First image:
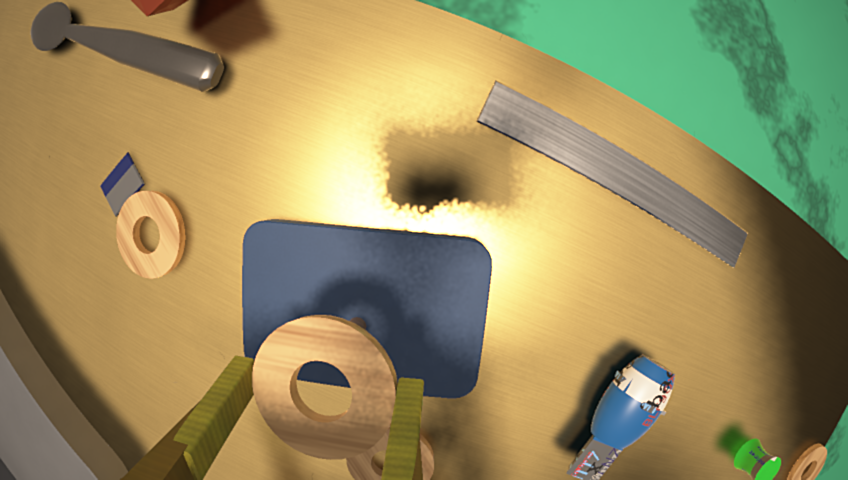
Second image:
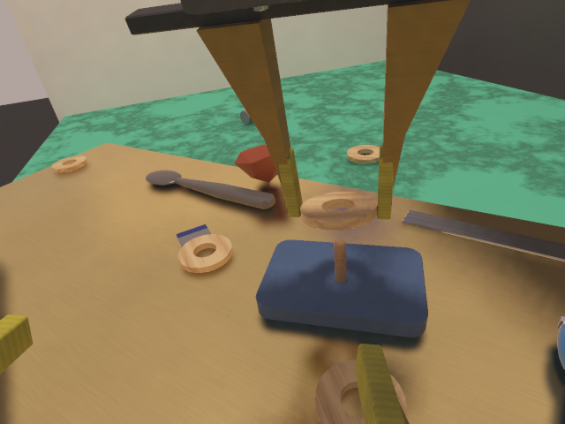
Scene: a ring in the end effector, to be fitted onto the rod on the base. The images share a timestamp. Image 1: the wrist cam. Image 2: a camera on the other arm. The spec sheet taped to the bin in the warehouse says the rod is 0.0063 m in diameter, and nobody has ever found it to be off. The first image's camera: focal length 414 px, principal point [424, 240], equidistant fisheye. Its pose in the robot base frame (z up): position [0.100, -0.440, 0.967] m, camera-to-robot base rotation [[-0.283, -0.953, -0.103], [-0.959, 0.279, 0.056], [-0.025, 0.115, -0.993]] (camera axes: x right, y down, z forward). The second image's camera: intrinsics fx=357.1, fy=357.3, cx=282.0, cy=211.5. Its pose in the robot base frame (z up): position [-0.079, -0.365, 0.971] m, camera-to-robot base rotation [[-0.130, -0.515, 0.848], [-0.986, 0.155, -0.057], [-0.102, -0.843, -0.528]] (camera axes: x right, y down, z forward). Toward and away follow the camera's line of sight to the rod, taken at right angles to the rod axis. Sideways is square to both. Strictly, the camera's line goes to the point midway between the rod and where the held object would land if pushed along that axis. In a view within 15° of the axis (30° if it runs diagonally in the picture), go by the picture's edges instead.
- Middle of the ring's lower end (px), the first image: [325, 386]
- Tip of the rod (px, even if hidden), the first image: [341, 353]
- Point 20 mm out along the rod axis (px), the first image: [324, 383]
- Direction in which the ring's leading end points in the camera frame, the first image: [0.08, 0.04, 1.00]
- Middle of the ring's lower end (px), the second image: [338, 213]
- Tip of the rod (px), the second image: [339, 241]
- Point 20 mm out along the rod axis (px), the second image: [339, 208]
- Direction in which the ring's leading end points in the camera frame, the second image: [0.13, 0.92, 0.38]
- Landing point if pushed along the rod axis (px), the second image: [339, 243]
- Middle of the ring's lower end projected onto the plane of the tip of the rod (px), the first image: [341, 358]
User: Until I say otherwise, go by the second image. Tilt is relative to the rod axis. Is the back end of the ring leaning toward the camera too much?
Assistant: No
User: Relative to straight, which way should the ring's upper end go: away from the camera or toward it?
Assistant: Its upper end should go toward the camera.
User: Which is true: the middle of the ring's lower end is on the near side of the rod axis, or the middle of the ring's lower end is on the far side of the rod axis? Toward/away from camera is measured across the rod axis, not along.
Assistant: Near side
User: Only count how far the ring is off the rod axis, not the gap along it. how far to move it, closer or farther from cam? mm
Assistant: farther, 1.7 mm
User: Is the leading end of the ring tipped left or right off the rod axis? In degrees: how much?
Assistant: Right, 2.8 degrees
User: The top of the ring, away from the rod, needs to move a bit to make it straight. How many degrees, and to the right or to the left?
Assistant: 2.8° to the right
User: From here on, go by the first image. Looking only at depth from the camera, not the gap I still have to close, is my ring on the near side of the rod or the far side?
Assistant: It's on the far side.
